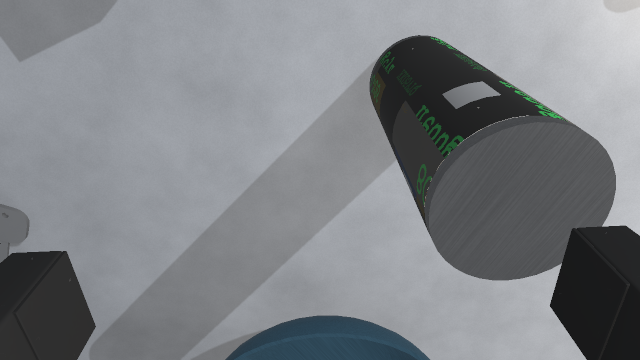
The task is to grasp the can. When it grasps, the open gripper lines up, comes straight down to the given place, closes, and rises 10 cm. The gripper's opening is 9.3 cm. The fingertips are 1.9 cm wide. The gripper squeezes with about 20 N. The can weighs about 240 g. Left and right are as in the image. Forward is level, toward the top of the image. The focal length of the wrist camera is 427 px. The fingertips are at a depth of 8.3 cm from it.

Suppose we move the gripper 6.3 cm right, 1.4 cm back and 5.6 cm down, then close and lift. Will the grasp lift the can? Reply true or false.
true

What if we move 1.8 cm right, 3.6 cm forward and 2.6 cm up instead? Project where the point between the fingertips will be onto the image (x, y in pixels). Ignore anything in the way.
(501, 171)
